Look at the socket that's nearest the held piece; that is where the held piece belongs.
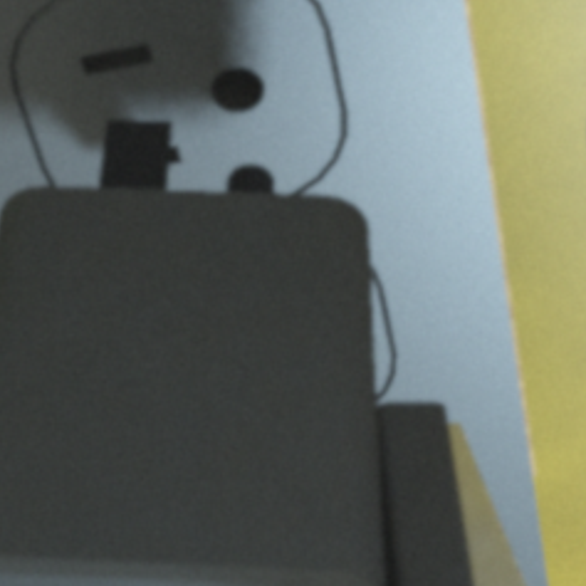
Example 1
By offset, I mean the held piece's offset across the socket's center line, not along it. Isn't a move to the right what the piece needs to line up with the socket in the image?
No
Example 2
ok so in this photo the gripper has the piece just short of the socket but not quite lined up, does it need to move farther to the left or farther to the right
farther to the left
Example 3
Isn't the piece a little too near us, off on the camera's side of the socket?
No
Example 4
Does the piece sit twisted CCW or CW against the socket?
It sits twisted 13° CW.
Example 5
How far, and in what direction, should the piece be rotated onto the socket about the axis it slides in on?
13 degrees counterclockwise
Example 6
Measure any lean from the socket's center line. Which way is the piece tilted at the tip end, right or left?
Right
